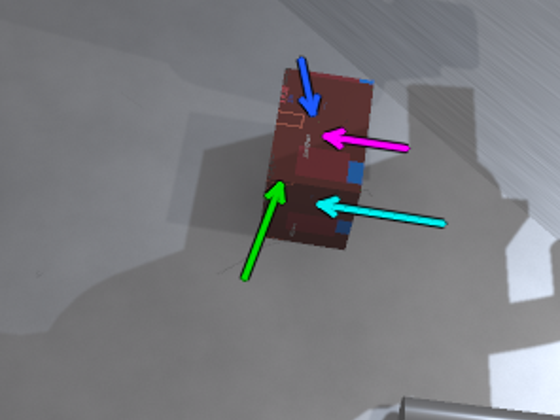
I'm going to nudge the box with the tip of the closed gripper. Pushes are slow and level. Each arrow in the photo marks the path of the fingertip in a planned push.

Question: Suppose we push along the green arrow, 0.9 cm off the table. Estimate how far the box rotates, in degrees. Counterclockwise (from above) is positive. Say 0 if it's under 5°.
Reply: -30
